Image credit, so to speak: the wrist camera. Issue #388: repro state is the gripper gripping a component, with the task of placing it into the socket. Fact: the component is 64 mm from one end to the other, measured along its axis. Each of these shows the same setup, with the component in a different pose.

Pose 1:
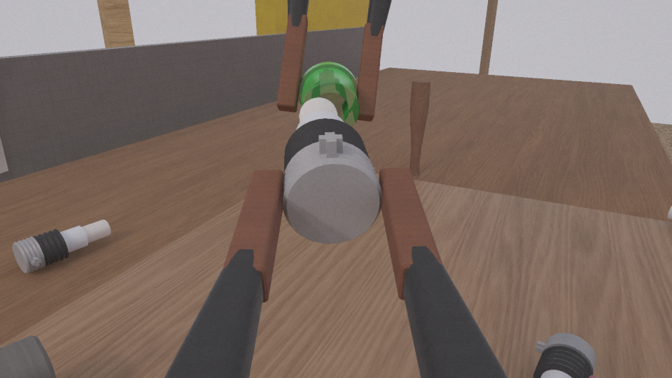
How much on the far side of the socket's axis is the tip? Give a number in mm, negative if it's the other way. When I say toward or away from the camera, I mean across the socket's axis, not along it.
-1.5

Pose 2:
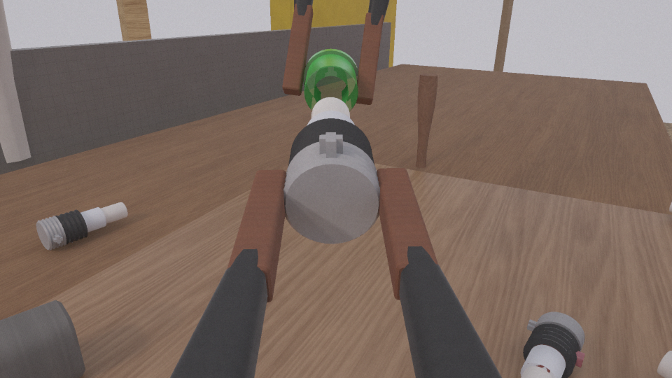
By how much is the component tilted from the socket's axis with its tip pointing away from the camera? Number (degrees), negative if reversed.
0
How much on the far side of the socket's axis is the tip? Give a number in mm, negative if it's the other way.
0.1

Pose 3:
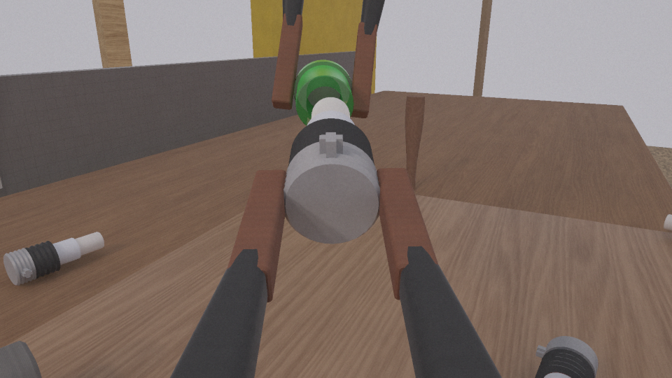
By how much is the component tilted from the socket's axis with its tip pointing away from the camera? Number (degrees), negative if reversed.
-3
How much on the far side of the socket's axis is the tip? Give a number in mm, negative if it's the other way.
1.0

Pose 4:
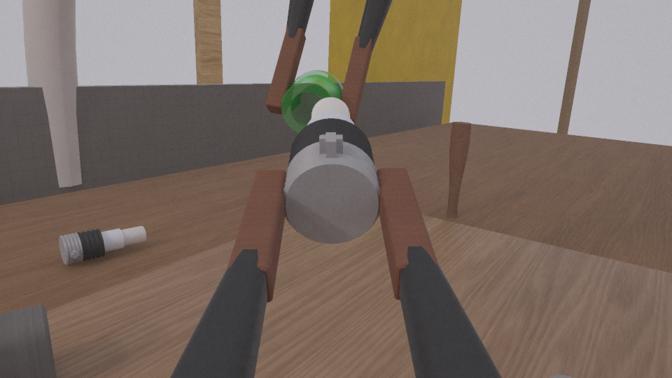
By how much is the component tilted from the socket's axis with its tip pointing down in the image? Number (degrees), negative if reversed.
-7
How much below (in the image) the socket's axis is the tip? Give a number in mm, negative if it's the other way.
-2.6
